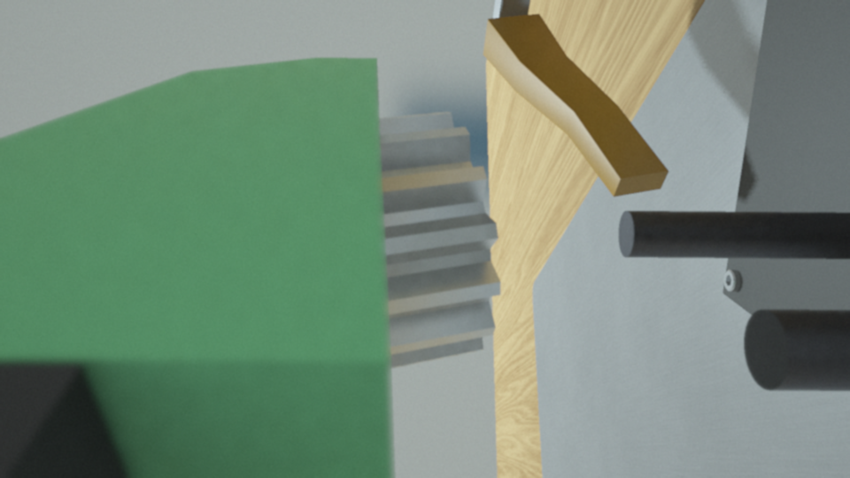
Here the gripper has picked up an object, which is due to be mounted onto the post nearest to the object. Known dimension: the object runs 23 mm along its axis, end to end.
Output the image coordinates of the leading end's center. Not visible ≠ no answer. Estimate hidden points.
(454, 232)
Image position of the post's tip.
(625, 234)
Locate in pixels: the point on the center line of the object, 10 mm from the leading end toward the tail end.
(397, 240)
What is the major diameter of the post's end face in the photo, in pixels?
47 px
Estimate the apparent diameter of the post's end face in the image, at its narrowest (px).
15 px
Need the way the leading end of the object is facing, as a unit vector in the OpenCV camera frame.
[0.96, -0.14, 0.25]
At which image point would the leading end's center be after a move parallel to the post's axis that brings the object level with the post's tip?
(619, 233)
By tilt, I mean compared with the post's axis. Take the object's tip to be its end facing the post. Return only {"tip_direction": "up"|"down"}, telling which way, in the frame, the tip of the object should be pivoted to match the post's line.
{"tip_direction": "down"}
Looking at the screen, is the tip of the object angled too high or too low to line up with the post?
Too high
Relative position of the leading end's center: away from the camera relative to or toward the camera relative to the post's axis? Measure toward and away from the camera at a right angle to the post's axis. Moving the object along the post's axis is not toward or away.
away
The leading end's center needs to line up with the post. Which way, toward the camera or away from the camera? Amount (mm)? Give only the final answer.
toward, 3.1 mm
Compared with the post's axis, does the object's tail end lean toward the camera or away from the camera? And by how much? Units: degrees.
toward, 15°
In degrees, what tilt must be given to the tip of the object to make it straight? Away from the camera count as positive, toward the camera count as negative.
-15°
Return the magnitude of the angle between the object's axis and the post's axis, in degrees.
17°
